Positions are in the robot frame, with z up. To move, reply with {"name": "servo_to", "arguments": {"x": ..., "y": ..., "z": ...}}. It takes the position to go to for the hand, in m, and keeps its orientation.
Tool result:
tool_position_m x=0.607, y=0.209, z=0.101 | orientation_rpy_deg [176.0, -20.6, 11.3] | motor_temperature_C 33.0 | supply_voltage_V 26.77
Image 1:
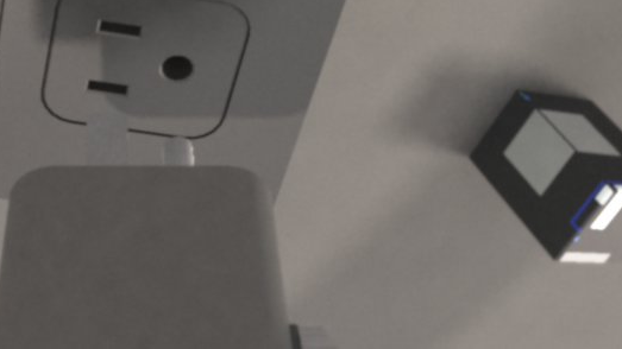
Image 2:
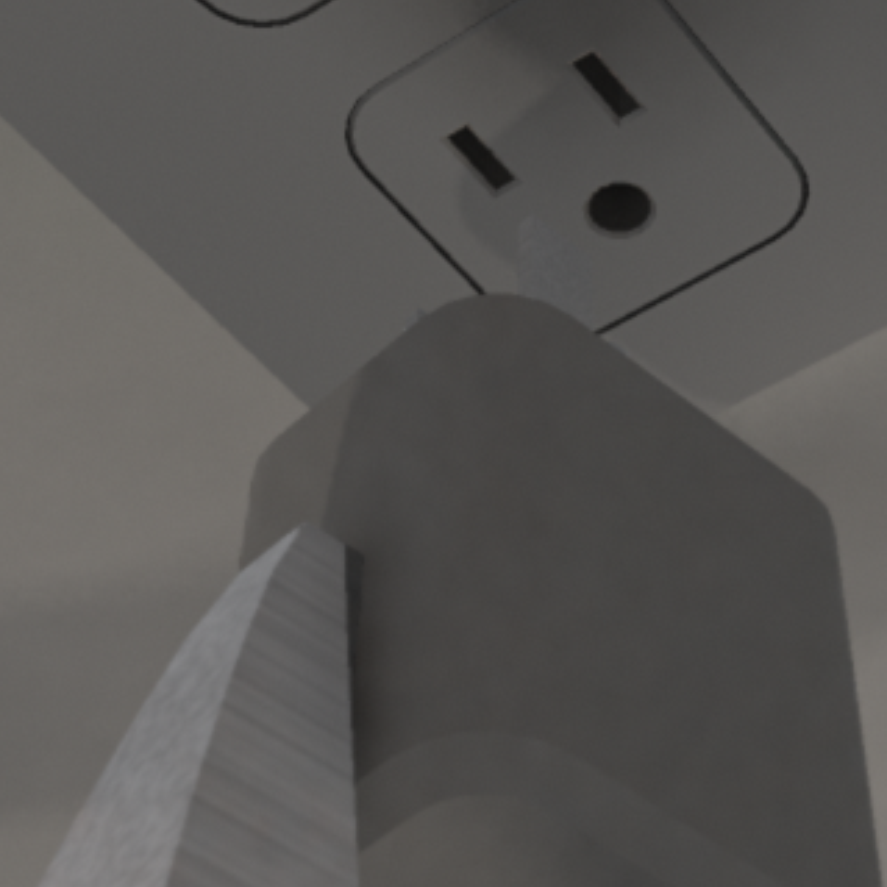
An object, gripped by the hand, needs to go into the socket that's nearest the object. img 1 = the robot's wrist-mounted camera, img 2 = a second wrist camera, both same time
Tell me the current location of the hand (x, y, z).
x=0.607, y=0.209, z=0.101
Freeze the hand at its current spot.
{"name": "servo_to", "arguments": {"x": 0.607, "y": 0.209, "z": 0.101}}
